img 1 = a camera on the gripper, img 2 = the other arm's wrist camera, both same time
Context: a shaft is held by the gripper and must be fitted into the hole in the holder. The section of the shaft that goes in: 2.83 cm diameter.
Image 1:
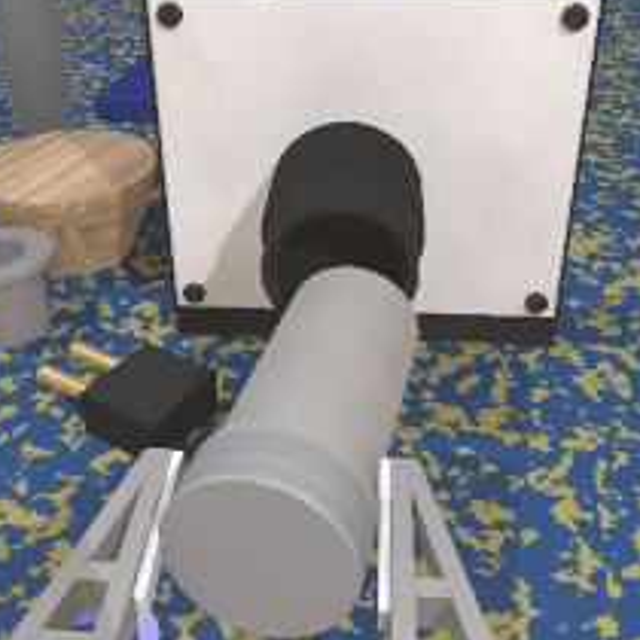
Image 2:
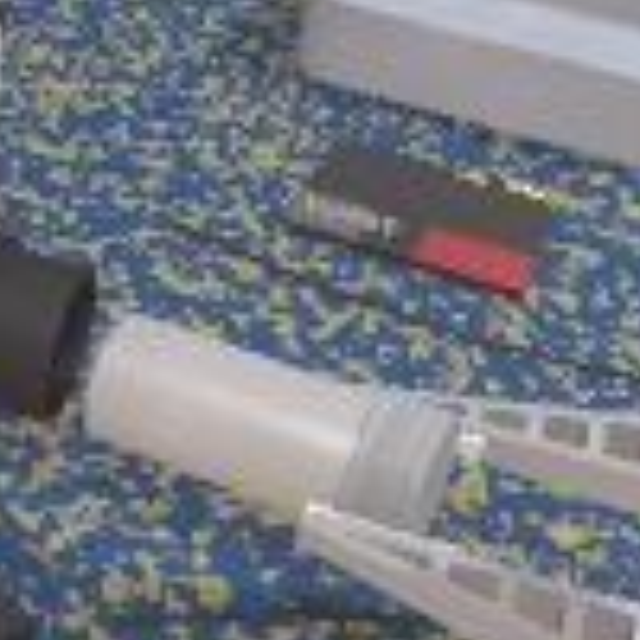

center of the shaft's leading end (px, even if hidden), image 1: (354, 320)
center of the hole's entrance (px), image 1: (339, 274)
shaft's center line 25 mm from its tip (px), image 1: (328, 385)
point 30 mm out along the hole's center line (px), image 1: (333, 355)
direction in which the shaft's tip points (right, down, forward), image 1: [0.25, -0.43, 0.87]
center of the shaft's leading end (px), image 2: (108, 371)
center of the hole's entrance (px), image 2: (71, 346)
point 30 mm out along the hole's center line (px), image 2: (207, 386)
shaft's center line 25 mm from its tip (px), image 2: (214, 410)
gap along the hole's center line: 8 mm
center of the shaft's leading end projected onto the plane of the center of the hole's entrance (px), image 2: (73, 361)
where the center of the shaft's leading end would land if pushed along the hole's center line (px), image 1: (355, 300)
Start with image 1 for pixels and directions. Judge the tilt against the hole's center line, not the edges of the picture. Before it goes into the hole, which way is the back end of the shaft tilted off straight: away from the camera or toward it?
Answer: The back end is tilted 3° toward the camera.
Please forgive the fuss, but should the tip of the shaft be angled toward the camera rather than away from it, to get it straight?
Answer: Yes
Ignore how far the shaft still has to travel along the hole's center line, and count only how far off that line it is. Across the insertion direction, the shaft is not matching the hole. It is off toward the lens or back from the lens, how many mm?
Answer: Back from the lens, 7 mm.
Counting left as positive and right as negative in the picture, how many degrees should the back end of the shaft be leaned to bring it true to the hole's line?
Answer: -10°
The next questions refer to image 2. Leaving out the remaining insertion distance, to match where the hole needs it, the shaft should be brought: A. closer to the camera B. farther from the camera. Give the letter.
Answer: A
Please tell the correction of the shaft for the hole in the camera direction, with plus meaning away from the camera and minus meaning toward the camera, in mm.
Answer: -7 mm
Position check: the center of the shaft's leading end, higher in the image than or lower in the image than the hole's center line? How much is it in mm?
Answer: 3 mm lower
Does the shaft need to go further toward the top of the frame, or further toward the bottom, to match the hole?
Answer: Further toward the top
